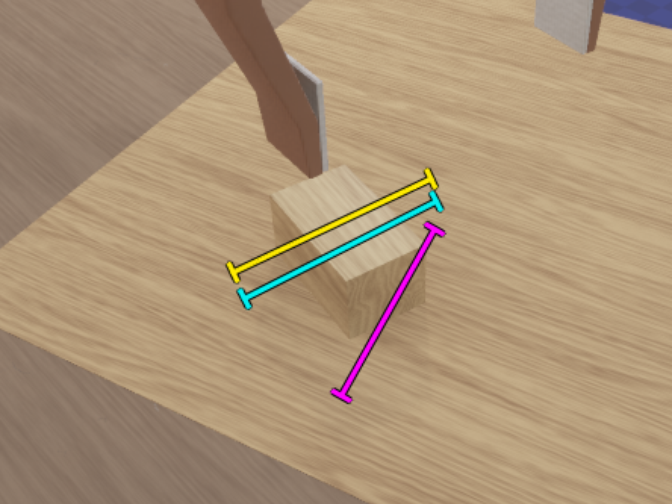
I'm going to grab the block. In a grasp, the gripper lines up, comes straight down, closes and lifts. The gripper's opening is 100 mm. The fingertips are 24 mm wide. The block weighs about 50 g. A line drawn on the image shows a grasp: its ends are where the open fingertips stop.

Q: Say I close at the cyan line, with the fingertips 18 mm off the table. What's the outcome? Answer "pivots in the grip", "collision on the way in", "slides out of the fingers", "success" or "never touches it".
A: success
